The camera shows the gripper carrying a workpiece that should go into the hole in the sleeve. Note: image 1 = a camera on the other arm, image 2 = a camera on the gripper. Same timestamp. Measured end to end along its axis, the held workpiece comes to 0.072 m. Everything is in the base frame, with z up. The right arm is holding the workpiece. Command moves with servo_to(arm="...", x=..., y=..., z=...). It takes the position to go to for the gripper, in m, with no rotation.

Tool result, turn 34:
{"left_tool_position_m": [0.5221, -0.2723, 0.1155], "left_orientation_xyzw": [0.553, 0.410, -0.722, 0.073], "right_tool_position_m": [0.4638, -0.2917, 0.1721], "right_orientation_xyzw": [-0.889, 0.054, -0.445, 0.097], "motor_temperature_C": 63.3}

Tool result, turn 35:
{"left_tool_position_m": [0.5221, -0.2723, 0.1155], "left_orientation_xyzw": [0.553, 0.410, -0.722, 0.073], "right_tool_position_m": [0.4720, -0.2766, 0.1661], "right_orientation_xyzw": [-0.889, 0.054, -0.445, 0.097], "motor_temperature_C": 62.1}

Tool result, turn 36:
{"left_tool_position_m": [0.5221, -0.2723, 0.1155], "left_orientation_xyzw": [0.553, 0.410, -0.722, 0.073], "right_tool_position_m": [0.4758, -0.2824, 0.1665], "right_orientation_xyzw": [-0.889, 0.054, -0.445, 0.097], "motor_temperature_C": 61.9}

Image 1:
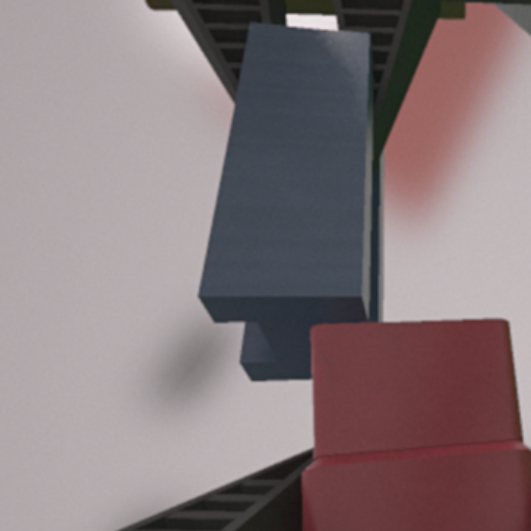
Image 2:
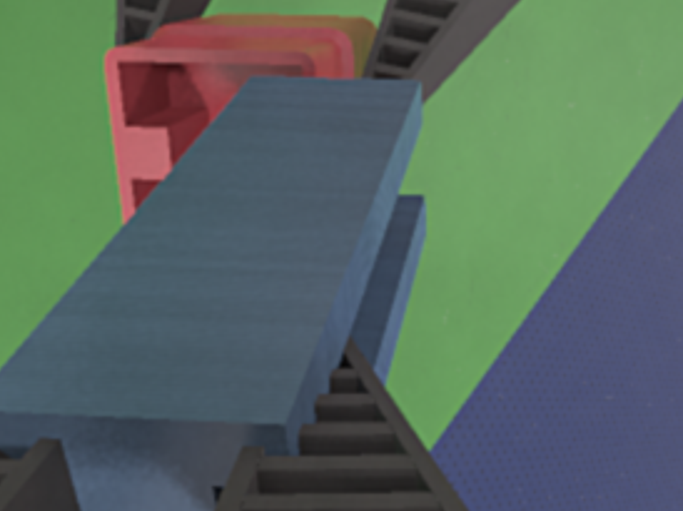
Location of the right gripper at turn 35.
[0.4720, -0.2766, 0.1661]

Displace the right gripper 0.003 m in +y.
servo_to(arm="right", x=0.4758, y=-0.2794, z=0.1665)
